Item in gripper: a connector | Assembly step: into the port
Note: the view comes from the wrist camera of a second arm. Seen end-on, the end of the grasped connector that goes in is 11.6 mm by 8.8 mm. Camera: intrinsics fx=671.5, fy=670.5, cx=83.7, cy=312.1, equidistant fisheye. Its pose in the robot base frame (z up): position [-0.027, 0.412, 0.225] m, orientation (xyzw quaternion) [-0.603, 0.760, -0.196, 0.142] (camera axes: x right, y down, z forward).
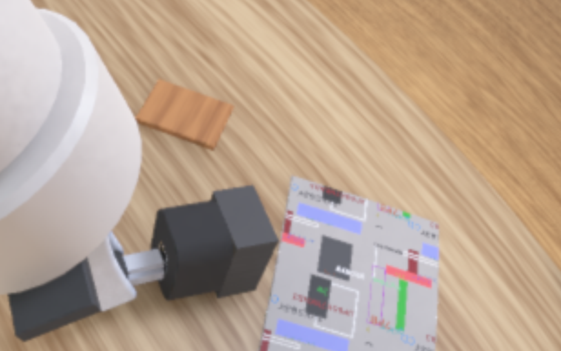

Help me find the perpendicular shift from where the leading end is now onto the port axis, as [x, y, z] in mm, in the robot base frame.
[-0.4, 0.0, 4.1]
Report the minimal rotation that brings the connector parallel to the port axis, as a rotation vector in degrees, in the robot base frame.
[0, 0, -2]
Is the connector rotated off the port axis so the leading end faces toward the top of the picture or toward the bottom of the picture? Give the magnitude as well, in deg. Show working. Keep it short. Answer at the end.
Leading end at [159, 263]
10 mm back along its center line: [135, 268]
If it were straight, that would be at [134, 268]
The difference has a component of 0.8 px toward the bottom of the picture
At about 2.58 px/mm, that's 0.8 / 2.58 = 0.3 mm
Its rear end leans asin(0.3 / 10) = 2° that way, so its leading end points toward the top of the picture
Final answer: up, 2°
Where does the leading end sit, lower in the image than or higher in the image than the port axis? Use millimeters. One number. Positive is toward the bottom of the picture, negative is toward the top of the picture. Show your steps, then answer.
Leading end at [159, 263], port at [161, 258]
Gap along the axis ≈ 0.3 mm
Pushed straight in, it lands at [160, 263]
Its miss has a component of 4.3 px toward the bottom of the picture
Scale that way ≈ 2.58 px/mm
Offset = 4.3 / 2.58 = 1.7 mm
Final answer: 1.7
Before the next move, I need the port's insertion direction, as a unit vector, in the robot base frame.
[0.00, -1.00, 0.00]
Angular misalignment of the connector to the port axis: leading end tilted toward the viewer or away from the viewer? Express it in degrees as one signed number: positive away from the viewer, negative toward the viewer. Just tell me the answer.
1
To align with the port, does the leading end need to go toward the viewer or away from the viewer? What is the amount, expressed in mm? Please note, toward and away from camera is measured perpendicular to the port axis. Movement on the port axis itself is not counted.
Hard to tell from this view: somewhere between 8.0 mm toward and 4.0 mm away. A closer look or another angle would help.
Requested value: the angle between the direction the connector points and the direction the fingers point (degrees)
65°
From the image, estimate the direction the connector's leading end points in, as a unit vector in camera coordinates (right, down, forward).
[0.96, -0.23, 0.14]
